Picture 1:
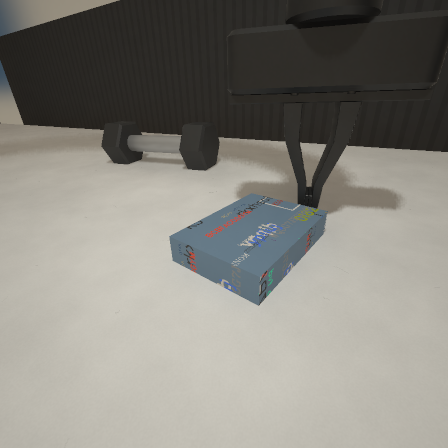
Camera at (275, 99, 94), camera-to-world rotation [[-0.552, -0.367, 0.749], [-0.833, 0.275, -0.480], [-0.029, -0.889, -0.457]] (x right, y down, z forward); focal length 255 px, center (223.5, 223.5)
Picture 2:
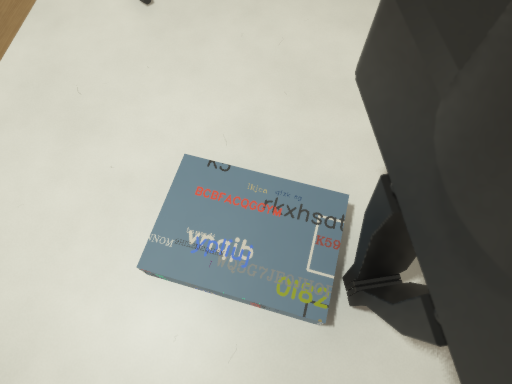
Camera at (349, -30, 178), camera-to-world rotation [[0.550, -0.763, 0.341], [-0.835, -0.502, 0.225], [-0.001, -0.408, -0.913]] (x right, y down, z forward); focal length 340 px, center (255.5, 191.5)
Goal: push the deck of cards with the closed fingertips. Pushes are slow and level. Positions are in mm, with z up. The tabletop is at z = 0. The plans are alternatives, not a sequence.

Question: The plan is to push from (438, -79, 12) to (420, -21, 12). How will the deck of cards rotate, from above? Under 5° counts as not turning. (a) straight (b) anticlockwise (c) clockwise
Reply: b

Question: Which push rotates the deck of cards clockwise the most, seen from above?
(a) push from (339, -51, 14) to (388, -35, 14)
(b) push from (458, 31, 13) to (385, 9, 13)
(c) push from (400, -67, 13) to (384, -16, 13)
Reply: (c)

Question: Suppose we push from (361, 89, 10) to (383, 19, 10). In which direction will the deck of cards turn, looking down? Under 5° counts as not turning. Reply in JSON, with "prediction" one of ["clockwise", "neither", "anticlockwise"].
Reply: {"prediction": "neither"}

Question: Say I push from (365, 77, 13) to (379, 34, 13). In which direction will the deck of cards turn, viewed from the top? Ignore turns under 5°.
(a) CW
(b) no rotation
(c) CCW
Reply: b

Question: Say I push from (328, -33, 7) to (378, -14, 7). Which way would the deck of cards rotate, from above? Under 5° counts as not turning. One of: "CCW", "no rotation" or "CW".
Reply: CCW
